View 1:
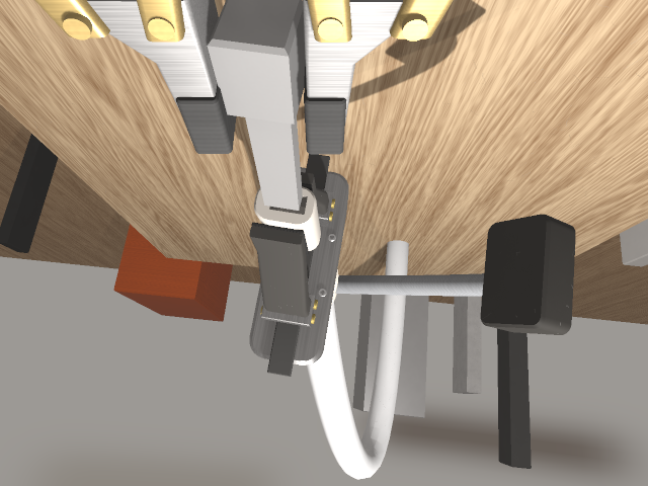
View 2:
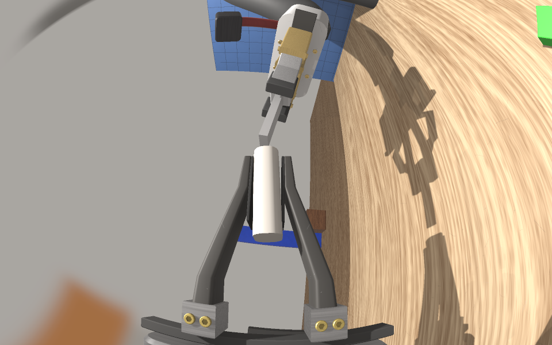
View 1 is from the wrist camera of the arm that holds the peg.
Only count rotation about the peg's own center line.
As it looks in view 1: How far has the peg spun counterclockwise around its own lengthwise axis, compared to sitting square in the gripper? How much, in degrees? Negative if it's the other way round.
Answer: -10
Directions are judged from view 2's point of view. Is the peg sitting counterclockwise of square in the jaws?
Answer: Yes
